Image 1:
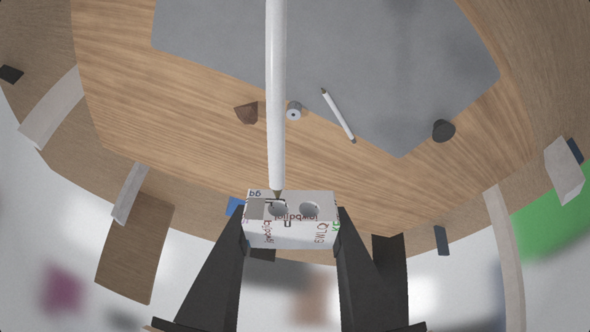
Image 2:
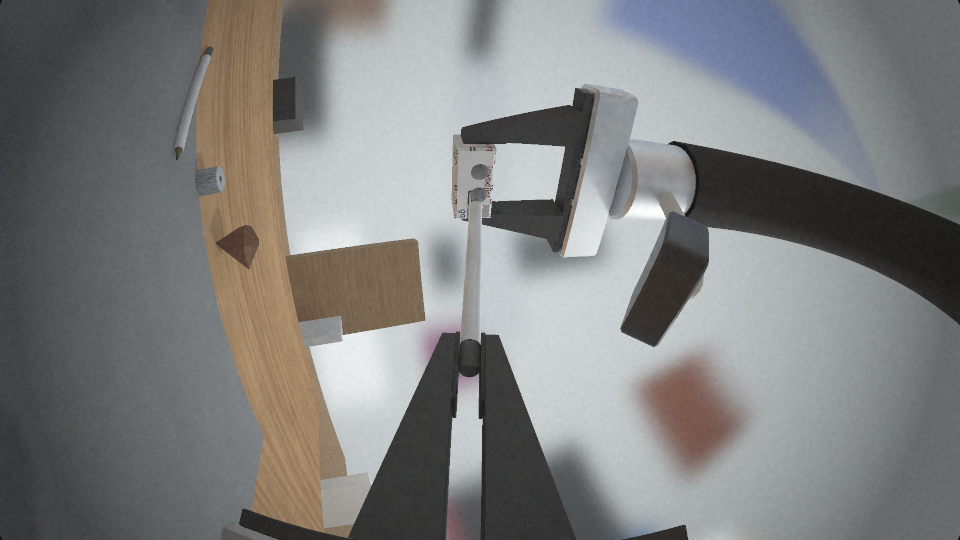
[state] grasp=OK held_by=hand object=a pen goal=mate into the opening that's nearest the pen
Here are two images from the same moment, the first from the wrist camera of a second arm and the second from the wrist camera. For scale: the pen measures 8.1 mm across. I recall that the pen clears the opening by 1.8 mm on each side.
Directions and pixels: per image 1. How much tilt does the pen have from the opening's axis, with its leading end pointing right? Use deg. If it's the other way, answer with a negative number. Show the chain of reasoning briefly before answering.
Leading end at (277, 200)
50 mm back along its center line: (275, 108)
If it were straight, that would be at (274, 114)
The difference has a component of 1.4 px right
At about 2.46 px/mm, that's 1.4 / 2.46 = 0.6 mm
Its rear end leans asin(0.6 / 50) = 1° that way, so its leading end points left
Answer: -1

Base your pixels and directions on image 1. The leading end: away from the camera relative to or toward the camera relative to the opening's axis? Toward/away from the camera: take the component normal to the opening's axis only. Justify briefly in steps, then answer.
Image 1: leading end at (277, 200), opening at (278, 208)
Image 2: leading end at (476, 198), opening at (478, 195)
Let g be the gap along the axis, d the offset away from image 1's camera, and s the offset to the right in image 1
s ≈ -0.1 mm
In image 1 it looks 4.5 mm out along the axis: 0.63 g + 0.78 d = 4.5
In image 2 it looks -2.1 mm across the axis (right is positive): -0.98 d + 0.19 s = -2.1
Solving: g = 4.5 mm, d = 2.1 mm
Answer: Away

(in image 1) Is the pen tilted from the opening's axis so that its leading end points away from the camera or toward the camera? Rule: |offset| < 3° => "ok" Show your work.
Leading end at (277, 200)
50 mm back along its center line: (275, 108)
If it were straight, that would be at (274, 114)
The difference has a component of 7.4 px away from the camera
At about 1.02 px/mm, that's 7.4 / 1.02 = 7.3 mm
Its rear end leans asin(7.3 / 50) = 8° that way, so its leading end points toward the camera
Answer: Toward
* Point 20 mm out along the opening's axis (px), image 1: (277, 182)
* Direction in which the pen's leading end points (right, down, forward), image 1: [-0.02, 0.86, 0.52]
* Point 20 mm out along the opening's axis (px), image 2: (482, 210)
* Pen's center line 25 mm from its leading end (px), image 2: (475, 218)
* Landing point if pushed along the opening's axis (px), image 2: (475, 195)
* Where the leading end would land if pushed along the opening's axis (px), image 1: (277, 205)
